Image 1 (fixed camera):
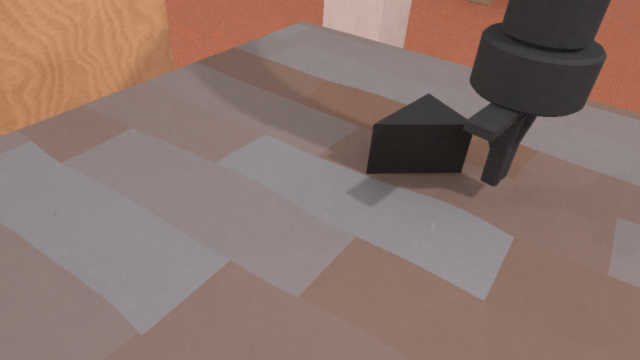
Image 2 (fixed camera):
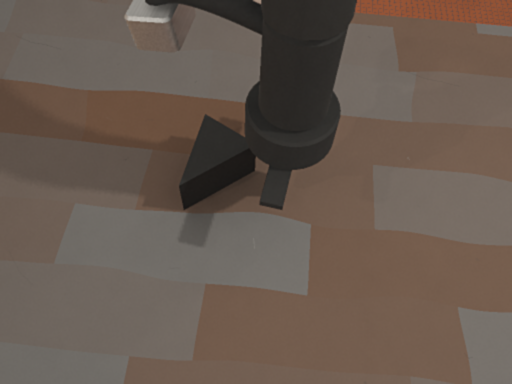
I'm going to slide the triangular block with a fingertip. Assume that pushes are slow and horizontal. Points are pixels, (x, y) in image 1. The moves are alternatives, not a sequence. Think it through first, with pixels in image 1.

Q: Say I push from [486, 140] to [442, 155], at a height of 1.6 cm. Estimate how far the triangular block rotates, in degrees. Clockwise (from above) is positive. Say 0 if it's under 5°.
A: Center of mass: [420, 137]
Looking along the push, its line passes 1.9 cm left of the center of mass.
Pushing on the left turns it clockwise.
Answer: 45

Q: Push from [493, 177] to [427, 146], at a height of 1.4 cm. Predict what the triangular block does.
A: Center of mass: [420, 137]
Looking along the push, its line passes 0.1 cm right of the center of mass.
The fingertip meets that side 43° from head-on, so it slides along it, and the force ends up right of the center of mass.
That turns it counterclockwise.
Answer: It slides, and turns counterclockwise by about 20° (seen from above).

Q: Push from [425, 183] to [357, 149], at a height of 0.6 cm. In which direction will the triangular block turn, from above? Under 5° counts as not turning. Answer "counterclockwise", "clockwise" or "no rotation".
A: Center of mass: [420, 137]
Looking along the push, its line passes 2.6 cm left of the center of mass.
Pushing on the left turns it clockwise.
Answer: clockwise

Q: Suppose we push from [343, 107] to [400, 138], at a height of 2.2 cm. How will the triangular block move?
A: Center of mass: [420, 137]
Looking along the push, its line passes 1.7 cm right of the center of mass.
Pushing on the right turns it counterclockwise.
Answer: It slides, and turns counterclockwise by about 15° (seen from above).

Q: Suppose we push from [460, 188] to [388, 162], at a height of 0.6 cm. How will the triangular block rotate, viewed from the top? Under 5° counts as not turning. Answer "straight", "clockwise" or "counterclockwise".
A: Center of mass: [420, 137]
Looking along the push, its line passes 2.2 cm left of the center of mass.
Pushing on the left turns it clockwise.
Answer: clockwise
